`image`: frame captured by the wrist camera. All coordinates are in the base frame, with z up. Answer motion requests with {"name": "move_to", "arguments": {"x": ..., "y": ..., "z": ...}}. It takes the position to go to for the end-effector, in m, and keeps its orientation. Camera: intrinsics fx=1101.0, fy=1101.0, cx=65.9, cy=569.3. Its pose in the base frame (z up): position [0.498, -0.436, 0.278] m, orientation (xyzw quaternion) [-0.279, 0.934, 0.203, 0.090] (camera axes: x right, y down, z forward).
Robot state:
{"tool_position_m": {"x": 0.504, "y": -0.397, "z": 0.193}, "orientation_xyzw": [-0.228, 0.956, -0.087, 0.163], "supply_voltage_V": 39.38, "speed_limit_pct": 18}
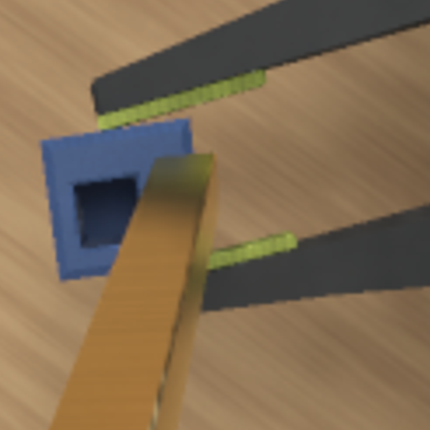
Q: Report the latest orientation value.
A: [-0.228, 0.956, -0.087, 0.163]

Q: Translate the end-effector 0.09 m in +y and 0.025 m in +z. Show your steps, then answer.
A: Now at {"x": 0.504, "y": -0.397, "z": 0.193}
Move by {"x": 0.000, "y": 0.090, "z": 0.025}
x: 0.504 + 0.000 = 0.504
y: -0.397 + 0.090 = -0.307
z: 0.193 + 0.025 = 0.218
Answer: {"name": "move_to", "arguments": {"x": 0.504, "y": -0.307, "z": 0.218}}
